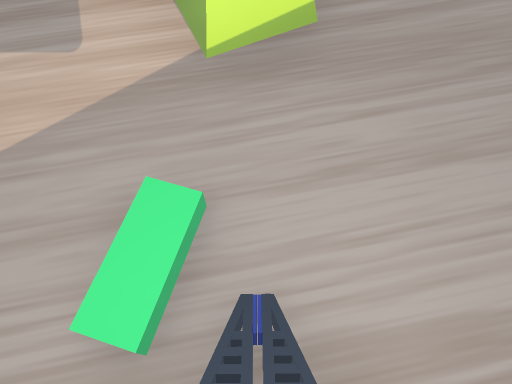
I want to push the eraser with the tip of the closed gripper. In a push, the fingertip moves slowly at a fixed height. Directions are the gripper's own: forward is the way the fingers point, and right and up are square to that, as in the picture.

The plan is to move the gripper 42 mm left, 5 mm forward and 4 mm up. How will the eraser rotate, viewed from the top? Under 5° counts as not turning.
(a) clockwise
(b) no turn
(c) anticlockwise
a
